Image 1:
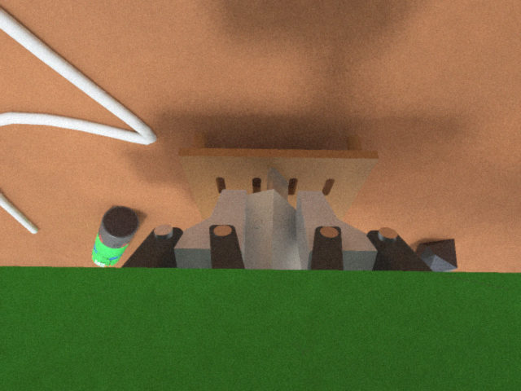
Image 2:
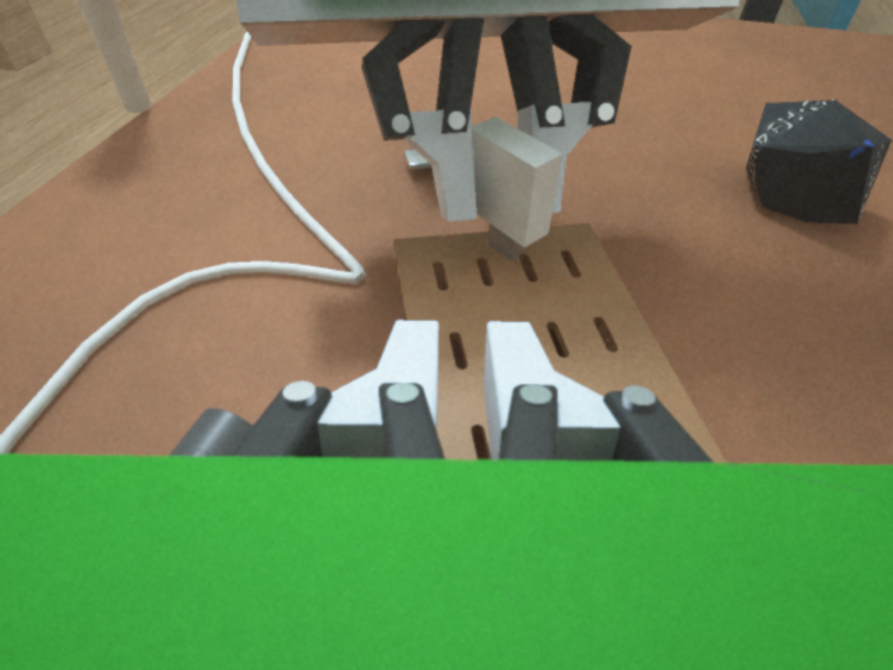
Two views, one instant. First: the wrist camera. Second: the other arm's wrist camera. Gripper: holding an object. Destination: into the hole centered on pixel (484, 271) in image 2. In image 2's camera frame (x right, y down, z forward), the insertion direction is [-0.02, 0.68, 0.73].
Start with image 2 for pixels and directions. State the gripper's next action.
Swing the object's rear end 2 deg away from the camera, pivoting on its tip. Twist it 30 deg clockwise, as seen from its rear end. Shift the object 5 mm left and 11 mm toward the camera. Then push it straight in.
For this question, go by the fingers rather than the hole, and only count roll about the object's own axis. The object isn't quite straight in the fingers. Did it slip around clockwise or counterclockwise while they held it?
It slipped around counterclockwise, 30 degrees.
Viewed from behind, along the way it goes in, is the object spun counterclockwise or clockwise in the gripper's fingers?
counterclockwise
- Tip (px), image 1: [278, 175]
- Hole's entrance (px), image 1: [256, 186]
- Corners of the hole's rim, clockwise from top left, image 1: [252, 177], [261, 177], [260, 194], [252, 194]
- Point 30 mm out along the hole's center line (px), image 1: [255, 261]
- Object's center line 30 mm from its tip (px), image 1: [276, 255]
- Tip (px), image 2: [503, 251]
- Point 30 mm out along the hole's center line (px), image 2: [493, 187]
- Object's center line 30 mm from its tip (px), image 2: [511, 169]
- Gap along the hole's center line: 0 mm
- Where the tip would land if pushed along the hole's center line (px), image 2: [502, 251]
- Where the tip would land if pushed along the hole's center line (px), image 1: [278, 175]
